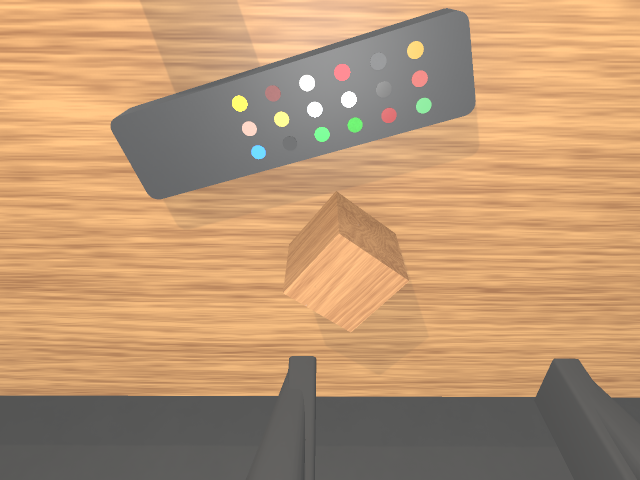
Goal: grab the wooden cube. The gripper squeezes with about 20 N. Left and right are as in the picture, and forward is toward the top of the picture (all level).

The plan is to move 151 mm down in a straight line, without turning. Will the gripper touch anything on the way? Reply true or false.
true
